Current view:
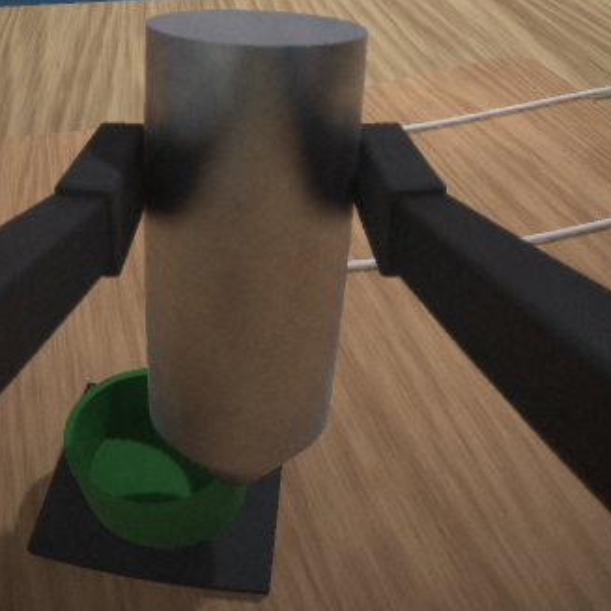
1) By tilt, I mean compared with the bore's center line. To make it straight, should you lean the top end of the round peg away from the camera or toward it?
toward
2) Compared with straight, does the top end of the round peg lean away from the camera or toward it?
away
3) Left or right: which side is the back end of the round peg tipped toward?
Right
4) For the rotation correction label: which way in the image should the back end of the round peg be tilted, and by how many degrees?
Left, 6°
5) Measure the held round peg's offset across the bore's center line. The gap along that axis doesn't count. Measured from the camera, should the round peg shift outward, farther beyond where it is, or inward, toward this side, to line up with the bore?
Outward
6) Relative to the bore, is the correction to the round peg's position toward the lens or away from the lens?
Away from the lens
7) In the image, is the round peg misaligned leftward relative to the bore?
No
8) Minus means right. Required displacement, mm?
14 mm
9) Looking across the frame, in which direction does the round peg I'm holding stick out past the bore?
To the right.
